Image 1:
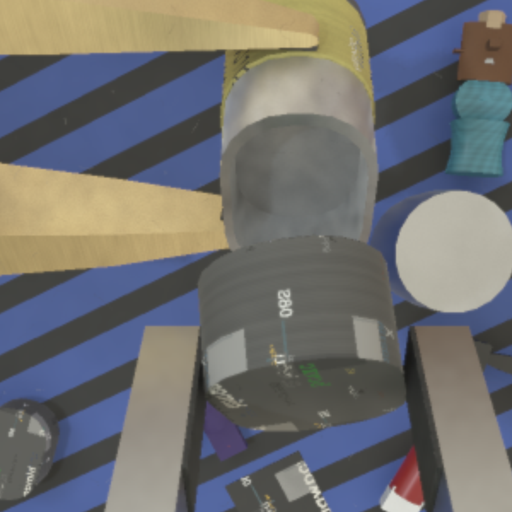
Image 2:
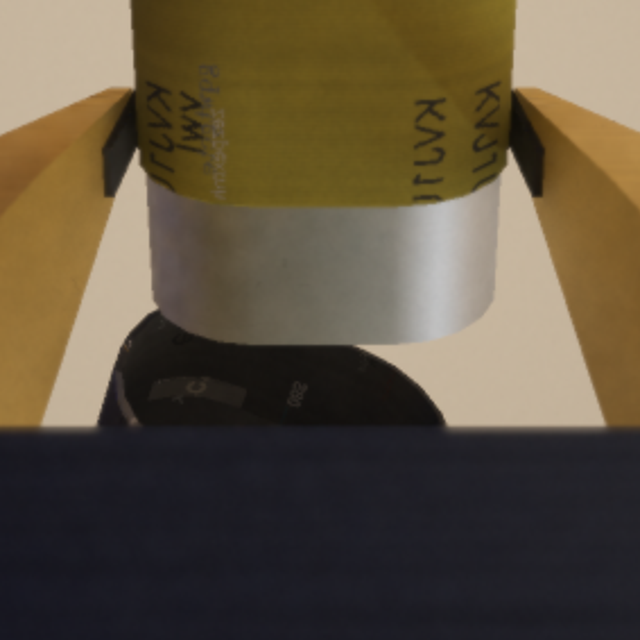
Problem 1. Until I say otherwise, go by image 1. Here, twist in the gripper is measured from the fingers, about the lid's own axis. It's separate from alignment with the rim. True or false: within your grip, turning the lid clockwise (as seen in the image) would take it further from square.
False
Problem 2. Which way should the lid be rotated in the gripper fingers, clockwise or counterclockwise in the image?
Clockwise
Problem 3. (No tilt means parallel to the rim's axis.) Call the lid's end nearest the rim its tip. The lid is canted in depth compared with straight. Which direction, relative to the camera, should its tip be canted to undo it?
Away from the camera
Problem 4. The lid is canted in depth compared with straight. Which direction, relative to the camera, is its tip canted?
Toward the camera
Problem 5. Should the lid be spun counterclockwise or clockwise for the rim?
Clockwise
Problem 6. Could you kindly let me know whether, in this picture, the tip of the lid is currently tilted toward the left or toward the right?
The tip is tilted toward the left.
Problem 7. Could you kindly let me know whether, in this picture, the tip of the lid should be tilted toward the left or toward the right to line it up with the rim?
The tip should be tilted toward the right.
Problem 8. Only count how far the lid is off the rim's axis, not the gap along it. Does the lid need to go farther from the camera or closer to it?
Closer to the camera, by 5.9 mm.
